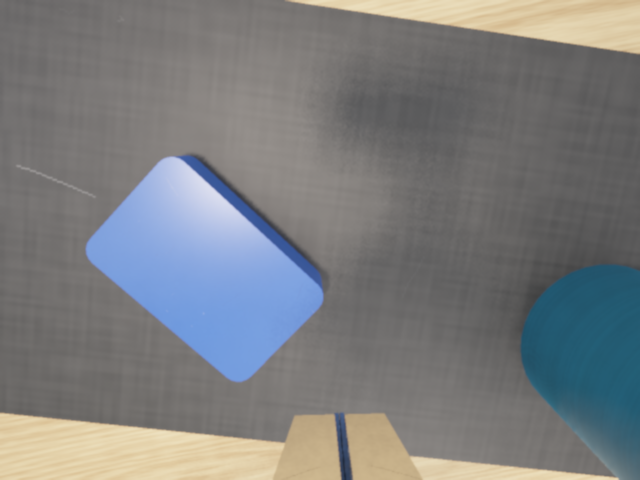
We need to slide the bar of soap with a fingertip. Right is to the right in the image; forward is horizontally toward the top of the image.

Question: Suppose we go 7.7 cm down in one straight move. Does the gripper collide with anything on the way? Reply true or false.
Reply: false
